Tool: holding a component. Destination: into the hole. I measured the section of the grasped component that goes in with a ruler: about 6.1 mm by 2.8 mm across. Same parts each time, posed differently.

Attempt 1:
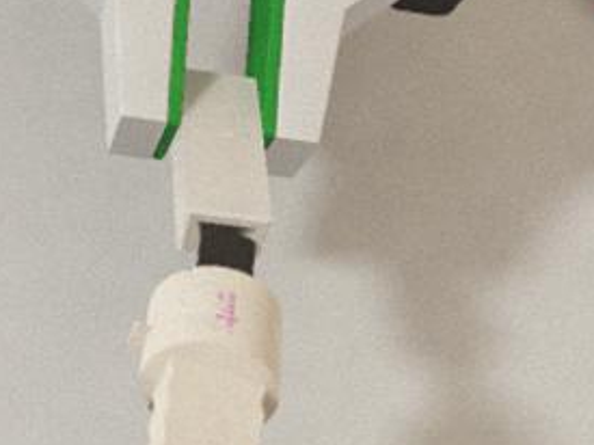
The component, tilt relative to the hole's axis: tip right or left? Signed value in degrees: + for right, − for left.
7
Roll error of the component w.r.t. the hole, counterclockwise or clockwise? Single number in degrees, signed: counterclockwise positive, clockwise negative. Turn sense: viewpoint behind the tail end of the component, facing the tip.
-9
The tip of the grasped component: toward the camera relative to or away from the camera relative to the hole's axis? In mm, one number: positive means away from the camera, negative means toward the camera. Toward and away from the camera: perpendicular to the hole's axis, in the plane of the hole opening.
0.0
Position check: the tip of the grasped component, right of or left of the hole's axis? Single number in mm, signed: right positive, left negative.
0.0
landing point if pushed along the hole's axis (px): [224, 236]
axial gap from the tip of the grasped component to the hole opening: 0.5 mm

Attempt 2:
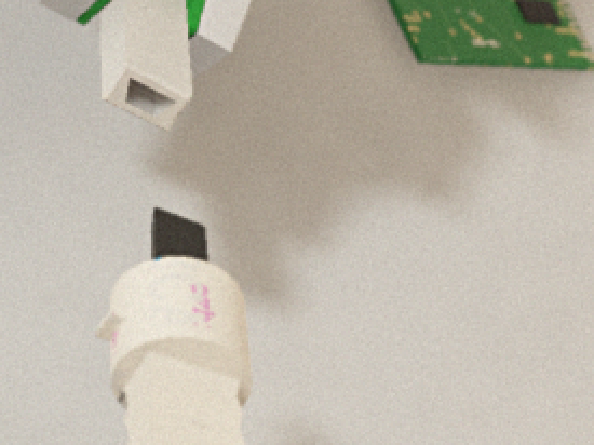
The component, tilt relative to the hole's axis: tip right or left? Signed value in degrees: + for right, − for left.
0
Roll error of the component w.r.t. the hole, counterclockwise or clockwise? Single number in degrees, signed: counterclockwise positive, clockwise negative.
5
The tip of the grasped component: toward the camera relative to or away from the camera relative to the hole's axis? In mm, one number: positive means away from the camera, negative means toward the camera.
-3.0
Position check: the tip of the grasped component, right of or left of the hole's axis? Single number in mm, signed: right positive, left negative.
2.3
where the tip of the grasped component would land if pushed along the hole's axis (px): [165, 75]
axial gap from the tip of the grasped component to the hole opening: 25.1 mm

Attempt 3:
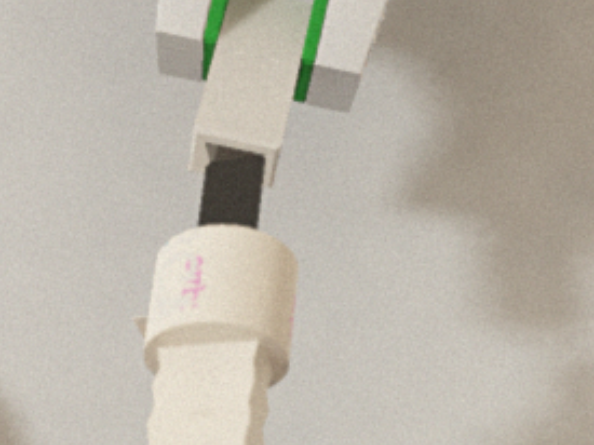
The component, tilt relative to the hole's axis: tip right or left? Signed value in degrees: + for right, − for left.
-6
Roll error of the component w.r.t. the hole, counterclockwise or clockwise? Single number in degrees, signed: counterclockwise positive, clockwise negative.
22
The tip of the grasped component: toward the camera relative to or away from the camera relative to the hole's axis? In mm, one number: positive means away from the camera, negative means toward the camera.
-3.3
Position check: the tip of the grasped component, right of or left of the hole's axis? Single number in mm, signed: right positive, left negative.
0.8
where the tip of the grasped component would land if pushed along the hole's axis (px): [247, 136]
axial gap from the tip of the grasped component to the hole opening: 4.6 mm

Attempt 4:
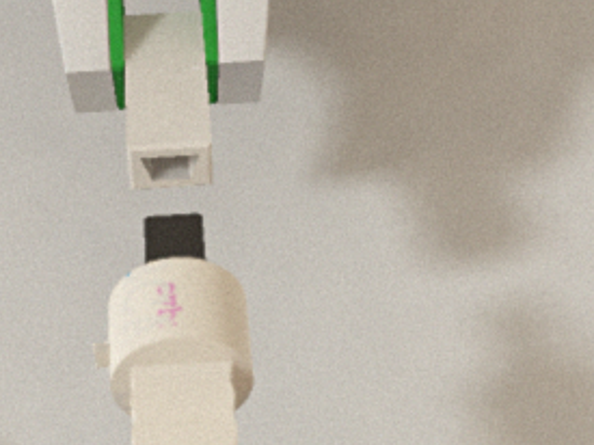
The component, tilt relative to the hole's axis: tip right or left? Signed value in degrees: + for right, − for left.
0
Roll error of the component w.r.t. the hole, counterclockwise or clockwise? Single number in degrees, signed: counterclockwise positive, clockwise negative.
0
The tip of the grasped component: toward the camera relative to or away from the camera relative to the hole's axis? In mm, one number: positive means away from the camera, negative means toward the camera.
0.0
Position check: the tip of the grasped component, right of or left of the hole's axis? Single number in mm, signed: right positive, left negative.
0.0
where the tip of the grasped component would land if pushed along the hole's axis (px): [170, 168]
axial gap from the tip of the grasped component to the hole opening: 8.8 mm

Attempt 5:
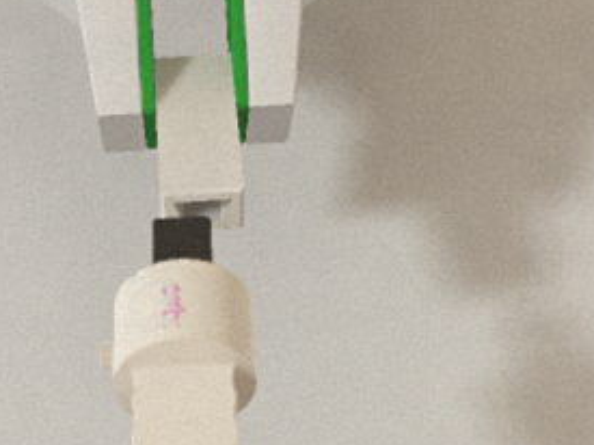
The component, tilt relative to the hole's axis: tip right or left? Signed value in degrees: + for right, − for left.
2
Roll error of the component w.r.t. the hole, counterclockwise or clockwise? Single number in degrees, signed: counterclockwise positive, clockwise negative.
0
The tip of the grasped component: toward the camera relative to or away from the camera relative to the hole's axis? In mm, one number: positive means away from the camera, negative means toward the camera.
-3.5
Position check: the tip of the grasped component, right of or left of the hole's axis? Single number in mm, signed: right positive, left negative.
-2.3
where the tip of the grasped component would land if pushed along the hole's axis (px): [179, 187]
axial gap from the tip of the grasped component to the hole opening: 6.1 mm
